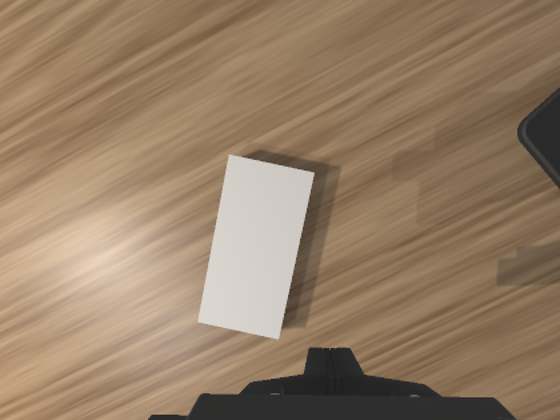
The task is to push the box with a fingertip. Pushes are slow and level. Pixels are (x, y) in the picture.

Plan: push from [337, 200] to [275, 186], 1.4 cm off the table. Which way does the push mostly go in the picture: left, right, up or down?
left

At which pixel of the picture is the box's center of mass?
[256, 247]

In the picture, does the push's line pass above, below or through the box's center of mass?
Above it

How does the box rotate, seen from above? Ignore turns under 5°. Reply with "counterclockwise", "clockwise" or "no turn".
counterclockwise
